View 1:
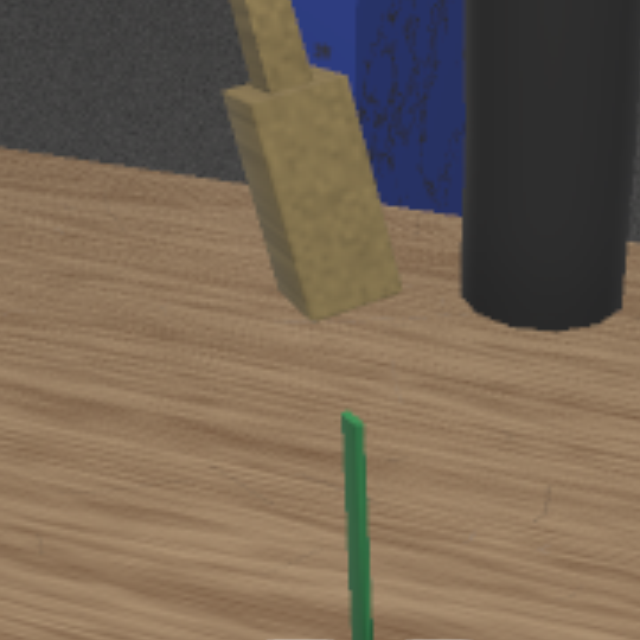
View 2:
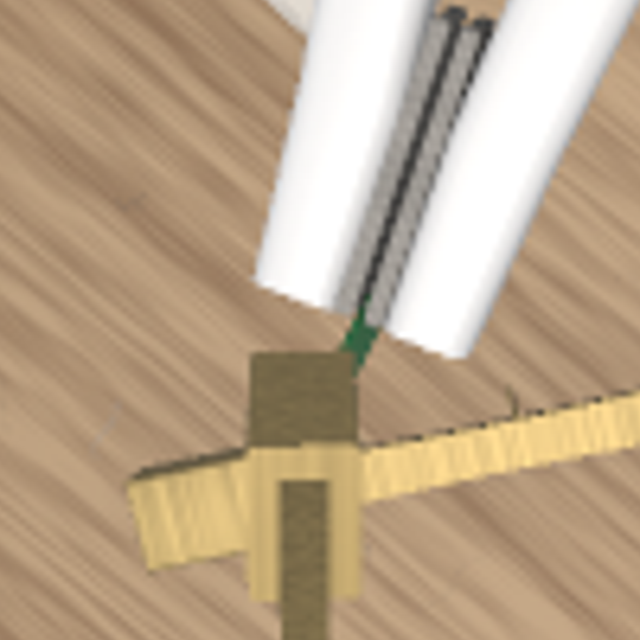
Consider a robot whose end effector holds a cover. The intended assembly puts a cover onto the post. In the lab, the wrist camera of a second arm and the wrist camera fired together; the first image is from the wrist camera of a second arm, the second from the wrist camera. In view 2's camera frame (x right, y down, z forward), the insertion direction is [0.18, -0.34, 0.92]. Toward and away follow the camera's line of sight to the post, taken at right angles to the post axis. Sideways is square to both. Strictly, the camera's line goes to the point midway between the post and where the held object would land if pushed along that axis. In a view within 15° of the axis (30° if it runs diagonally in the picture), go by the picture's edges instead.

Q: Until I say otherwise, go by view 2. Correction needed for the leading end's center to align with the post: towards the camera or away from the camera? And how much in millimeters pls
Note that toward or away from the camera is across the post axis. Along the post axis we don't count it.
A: 11.2 mm away
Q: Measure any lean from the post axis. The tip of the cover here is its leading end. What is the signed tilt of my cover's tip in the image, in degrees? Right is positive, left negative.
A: -11°
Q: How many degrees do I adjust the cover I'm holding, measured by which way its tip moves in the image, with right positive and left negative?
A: 11°
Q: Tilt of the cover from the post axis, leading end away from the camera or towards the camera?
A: away
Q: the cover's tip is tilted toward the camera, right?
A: no
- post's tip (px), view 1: (352, 418)
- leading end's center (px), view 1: (339, 292)
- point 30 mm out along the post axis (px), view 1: (340, 147)
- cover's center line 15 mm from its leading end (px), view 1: (300, 150)
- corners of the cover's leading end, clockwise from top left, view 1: (277, 292), (363, 263), (405, 292), (311, 324)
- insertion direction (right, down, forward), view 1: [0.03, 0.98, 0.17]
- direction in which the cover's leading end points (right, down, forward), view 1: [0.24, 0.93, 0.27]
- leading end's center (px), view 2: (303, 421)
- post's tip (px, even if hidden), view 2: (306, 444)
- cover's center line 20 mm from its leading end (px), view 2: (304, 514)
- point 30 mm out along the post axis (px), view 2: (232, 589)
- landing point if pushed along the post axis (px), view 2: (340, 350)
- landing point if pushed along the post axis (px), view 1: (346, 450)
